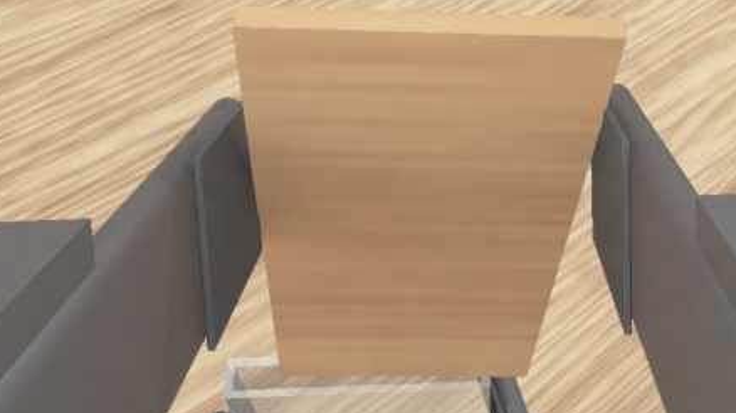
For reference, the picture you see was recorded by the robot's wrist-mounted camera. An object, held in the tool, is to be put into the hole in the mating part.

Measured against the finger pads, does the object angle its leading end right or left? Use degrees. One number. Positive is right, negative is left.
-6
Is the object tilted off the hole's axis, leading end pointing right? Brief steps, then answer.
Leading end at x=404, y=368
50 mm back along its center line: x=415, y=233
If it were straight, that would be at x=382, y=234
The difference has a component of 32.4 px right
At about 6.6 px/mm, that's 32.4 / 6.6 = 4.9 mm
Its back end leans asin(4.9 / 50) = 6° that way, so its leading end points left
=> No
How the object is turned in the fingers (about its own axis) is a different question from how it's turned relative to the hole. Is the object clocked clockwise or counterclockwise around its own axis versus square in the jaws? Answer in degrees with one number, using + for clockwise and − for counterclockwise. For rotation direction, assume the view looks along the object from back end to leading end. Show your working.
Across its leading end, its midline runs from x=281, y=368 to x=526, y=368
Square in the fingers, that would run from x=281, y=368 to x=526, y=368
So it's rolled about 0°
=> 0
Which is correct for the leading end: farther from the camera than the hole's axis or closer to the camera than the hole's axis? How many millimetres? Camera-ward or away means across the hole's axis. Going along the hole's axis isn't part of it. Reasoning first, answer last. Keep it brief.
Leading end at x=404, y=368, hole at x=357, y=373
Gap along the axis ≈ 2.4 mm
Pushed straight in, it lands at x=405, y=373
Its miss has a component of 13.2 px closer to the camera
Scale that way ≈ 5.11 px/mm
Offset = 13.2 / 5.11 = 2.6 mm
=> 2.6 mm closer
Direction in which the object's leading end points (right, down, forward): [-0.08, 0.68, 0.73]
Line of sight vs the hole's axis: 23°
